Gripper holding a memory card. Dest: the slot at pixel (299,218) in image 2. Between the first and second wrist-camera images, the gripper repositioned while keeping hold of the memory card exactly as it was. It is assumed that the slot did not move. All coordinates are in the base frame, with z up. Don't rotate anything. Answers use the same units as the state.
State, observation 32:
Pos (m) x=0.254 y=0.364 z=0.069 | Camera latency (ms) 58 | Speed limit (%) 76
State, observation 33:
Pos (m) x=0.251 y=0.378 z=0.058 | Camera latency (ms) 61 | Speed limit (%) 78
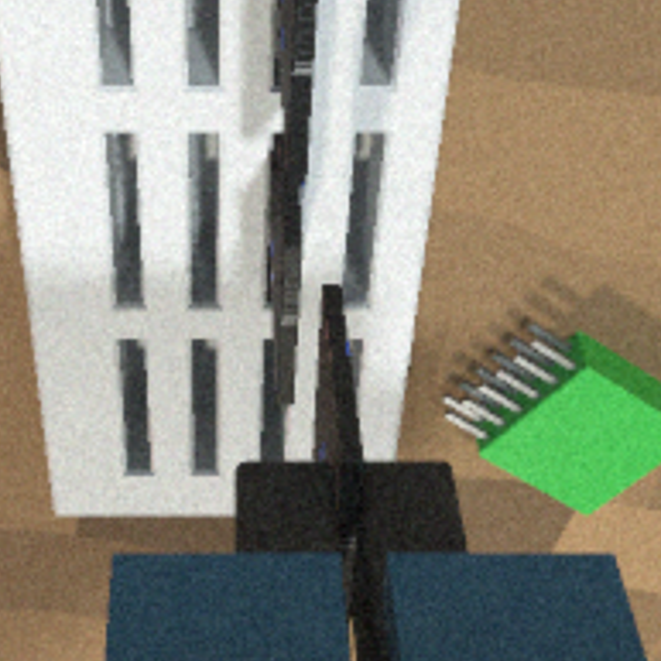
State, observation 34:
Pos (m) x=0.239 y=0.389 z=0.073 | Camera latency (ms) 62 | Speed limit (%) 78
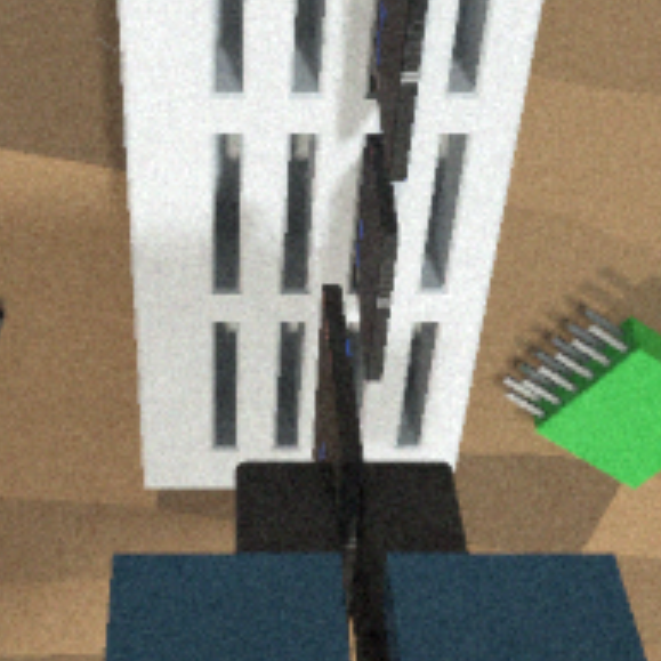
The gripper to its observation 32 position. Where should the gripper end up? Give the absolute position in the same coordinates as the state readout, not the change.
x=0.254 y=0.364 z=0.069
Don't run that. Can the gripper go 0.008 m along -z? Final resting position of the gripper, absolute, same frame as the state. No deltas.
x=0.239 y=0.389 z=0.065
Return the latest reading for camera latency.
62 ms
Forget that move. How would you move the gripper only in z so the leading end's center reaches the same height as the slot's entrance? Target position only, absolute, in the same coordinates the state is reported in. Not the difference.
x=0.239 y=0.389 z=0.039
